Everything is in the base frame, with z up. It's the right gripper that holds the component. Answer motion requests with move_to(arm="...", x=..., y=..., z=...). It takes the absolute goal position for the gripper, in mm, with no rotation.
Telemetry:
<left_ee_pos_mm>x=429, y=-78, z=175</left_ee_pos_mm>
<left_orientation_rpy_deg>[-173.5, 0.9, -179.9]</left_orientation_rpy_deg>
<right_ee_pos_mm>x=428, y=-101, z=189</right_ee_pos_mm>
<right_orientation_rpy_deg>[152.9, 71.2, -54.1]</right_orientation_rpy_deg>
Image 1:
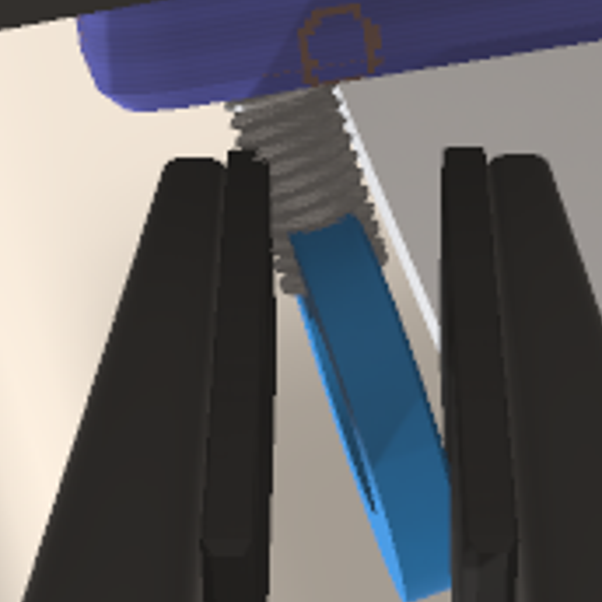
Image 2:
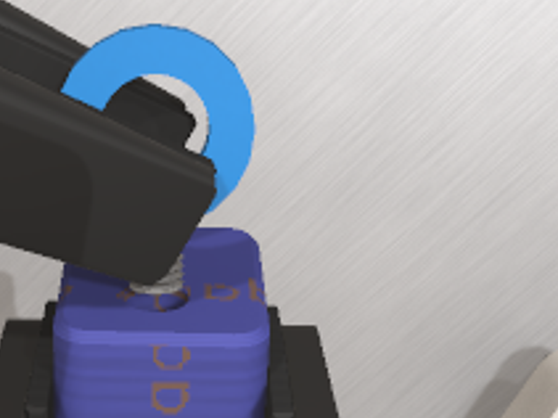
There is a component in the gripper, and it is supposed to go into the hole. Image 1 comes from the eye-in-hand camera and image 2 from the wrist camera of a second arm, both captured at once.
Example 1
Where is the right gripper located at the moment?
x=428, y=-101, z=189
